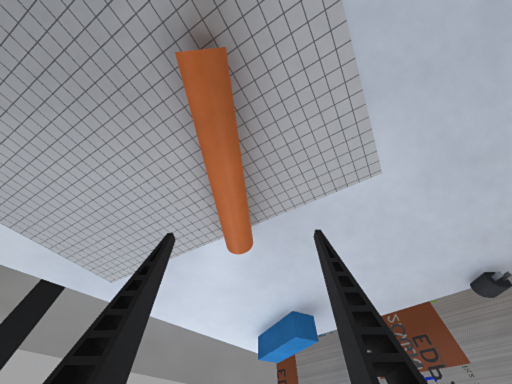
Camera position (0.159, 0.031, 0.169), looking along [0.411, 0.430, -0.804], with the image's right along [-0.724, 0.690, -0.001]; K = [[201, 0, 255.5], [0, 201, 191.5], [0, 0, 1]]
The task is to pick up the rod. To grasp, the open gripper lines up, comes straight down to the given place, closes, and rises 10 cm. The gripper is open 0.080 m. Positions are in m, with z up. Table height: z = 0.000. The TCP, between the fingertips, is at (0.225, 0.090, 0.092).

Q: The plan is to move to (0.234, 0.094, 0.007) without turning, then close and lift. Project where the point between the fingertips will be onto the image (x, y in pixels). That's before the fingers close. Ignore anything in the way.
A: (244, 171)

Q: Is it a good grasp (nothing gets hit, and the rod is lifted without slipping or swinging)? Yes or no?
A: Yes

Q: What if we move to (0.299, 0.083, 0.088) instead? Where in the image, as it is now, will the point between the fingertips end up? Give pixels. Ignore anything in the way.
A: (165, 274)

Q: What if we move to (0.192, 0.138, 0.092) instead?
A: (339, 248)

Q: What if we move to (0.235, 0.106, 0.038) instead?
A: (252, 201)

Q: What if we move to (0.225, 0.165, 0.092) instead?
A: (317, 284)
